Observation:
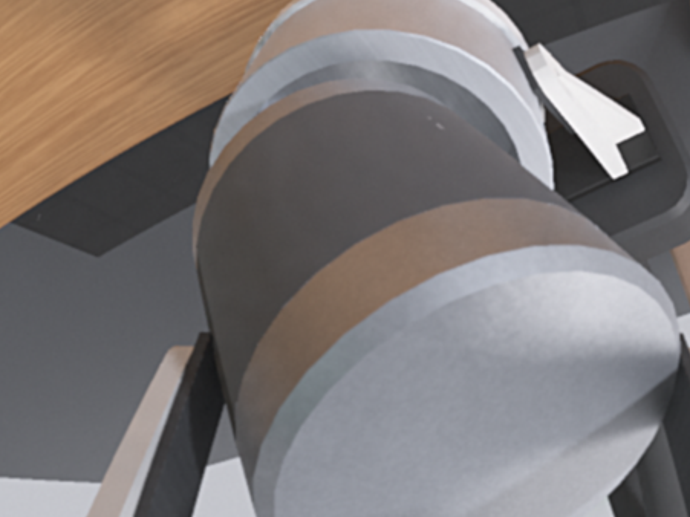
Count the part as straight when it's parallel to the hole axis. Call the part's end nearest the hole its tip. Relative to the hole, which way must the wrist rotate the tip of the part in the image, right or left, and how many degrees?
Right, 22.3 degrees

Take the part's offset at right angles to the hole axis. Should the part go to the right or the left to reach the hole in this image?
The right

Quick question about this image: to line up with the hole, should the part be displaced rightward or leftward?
It should be displaced rightward.

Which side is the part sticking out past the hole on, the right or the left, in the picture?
left

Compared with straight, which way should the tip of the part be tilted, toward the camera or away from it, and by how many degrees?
Toward the camera, 12.7°

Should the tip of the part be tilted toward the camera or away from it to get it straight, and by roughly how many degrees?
Toward the camera, 12.7°
